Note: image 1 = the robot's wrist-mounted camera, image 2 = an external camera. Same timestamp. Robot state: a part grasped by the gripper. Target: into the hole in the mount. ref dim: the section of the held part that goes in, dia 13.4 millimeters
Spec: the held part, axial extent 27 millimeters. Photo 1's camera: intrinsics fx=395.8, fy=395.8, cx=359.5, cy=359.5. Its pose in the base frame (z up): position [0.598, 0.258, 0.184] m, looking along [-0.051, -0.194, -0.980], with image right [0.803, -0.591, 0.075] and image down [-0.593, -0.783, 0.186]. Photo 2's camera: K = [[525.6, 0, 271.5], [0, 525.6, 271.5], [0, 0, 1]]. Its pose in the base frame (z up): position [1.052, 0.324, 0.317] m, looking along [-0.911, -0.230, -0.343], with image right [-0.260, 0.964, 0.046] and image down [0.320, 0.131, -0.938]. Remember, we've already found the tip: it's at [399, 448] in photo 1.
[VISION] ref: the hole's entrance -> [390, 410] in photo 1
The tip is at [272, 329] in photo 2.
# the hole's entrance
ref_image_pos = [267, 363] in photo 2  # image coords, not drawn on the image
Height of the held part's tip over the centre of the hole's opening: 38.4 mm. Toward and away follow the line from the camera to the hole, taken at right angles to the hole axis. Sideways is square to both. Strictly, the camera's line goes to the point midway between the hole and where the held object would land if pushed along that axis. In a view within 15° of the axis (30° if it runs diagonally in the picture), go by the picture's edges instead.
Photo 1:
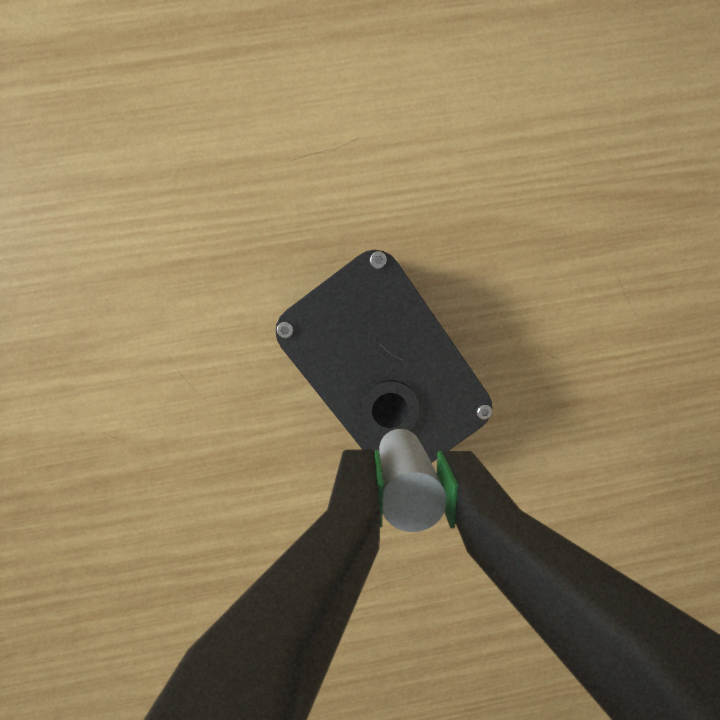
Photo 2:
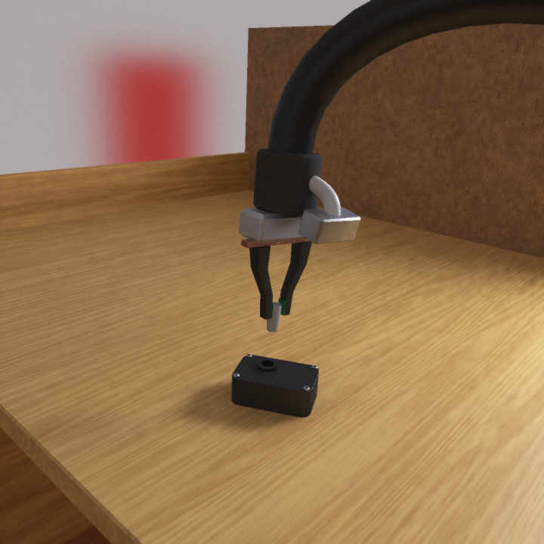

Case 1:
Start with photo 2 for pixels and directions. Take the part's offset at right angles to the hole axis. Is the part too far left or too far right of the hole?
right
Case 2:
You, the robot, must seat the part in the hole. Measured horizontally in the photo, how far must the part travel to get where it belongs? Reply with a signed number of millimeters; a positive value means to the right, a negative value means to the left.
-3.3 mm
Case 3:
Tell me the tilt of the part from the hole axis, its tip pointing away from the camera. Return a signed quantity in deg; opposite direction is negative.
-3
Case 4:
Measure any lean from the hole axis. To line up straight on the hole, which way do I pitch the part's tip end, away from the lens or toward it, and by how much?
Away from the lens, 3°
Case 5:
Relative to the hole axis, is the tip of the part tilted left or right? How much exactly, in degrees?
Left, 2°
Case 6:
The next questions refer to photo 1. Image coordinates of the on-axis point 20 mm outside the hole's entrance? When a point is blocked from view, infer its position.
[399, 429]
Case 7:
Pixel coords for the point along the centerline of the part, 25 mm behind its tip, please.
[412, 496]
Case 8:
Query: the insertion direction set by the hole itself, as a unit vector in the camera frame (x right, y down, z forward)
[-0.08, -0.19, 0.98]
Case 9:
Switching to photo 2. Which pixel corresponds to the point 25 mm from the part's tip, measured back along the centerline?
[274, 306]
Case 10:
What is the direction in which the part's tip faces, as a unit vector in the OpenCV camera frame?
[-0.08, 0.95, 0.29]
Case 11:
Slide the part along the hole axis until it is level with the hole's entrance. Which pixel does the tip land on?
[270, 363]
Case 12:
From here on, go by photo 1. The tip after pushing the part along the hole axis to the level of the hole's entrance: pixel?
[382, 406]
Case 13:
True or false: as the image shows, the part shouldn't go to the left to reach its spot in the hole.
True
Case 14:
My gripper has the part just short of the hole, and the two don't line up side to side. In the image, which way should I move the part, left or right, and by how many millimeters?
Right, 2.2 mm
